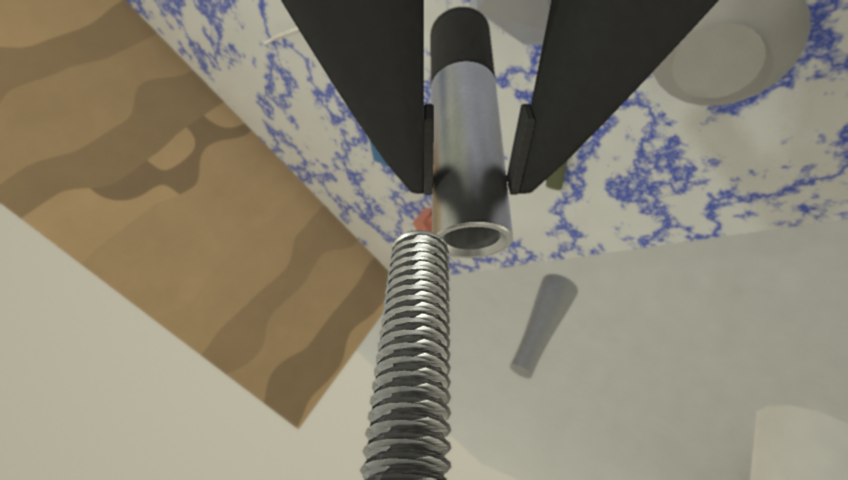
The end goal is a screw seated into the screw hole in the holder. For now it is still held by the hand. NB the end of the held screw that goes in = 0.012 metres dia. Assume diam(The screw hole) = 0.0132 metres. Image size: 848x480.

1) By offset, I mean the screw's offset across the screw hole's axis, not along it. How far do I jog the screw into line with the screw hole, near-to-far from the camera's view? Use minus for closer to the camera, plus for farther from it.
+10.0 mm
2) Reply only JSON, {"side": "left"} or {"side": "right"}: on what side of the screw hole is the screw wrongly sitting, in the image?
{"side": "left"}
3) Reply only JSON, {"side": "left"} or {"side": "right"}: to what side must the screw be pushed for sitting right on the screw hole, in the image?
{"side": "right"}
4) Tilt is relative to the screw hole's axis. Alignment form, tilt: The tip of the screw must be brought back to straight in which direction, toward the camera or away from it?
The tip must be brought back 20.7° toward the camera.
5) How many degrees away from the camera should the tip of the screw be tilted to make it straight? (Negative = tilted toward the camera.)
-20.7°
